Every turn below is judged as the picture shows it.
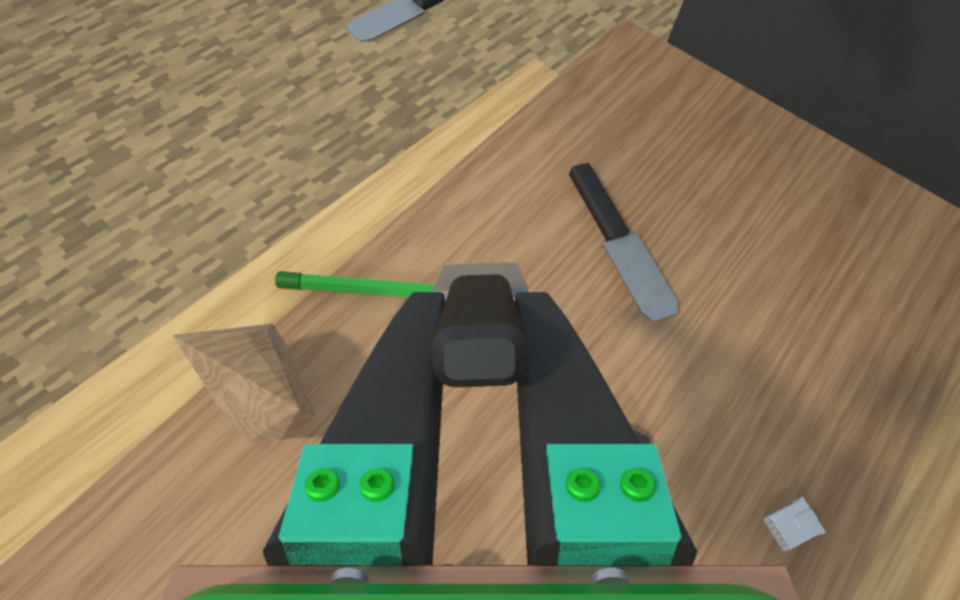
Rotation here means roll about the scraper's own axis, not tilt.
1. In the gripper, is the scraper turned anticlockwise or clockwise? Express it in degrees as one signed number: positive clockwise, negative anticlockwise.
-2

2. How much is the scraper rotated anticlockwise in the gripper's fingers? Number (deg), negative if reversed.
2
